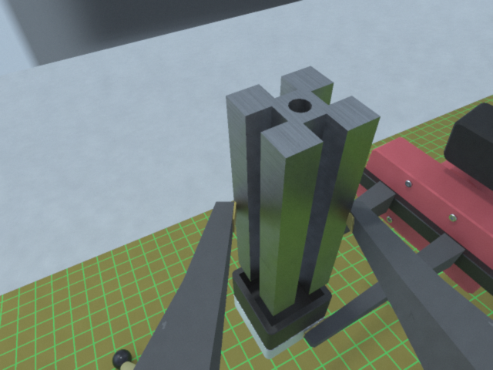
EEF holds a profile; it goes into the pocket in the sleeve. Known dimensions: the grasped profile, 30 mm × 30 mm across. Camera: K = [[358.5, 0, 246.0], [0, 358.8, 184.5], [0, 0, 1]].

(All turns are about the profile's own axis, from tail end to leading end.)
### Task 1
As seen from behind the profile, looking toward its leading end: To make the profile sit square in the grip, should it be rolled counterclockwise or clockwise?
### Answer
clockwise
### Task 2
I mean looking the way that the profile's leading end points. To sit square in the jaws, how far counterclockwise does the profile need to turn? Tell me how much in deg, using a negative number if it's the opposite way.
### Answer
-31
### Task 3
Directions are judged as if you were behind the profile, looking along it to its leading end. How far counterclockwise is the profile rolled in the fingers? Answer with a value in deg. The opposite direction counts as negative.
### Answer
31
